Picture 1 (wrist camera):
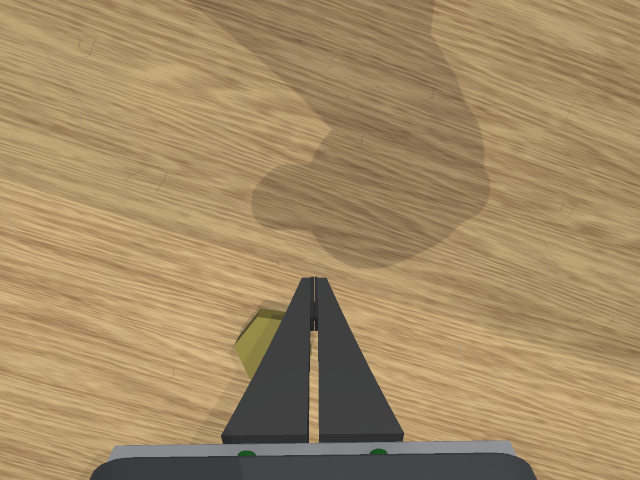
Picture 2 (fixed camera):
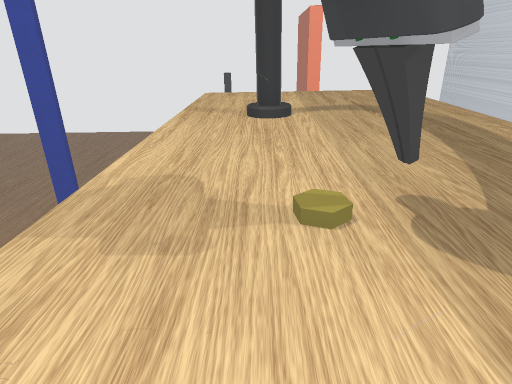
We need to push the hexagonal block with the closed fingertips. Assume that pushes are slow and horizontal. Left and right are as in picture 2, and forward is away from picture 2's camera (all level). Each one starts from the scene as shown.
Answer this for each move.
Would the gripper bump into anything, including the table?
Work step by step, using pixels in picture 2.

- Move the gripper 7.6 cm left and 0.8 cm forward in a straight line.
Path of the gripper's tip: (408, 160) to (300, 159)
Height above the table: 4.7 cm to 4.7 cm
Nothing is in the way.
Answer: No.

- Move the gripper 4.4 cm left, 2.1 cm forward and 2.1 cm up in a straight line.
Path of the gripper's tip: (408, 160) to (342, 126)
Height above the table: 4.7 cm to 6.8 cm
Nothing is in the way.
Answer: No.

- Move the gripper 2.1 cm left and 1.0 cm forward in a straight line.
Path of the gripper's tip: (408, 160) to (374, 157)
Height above the table: 4.7 cm to 4.7 cm
Nothing is in the way.
Answer: No.
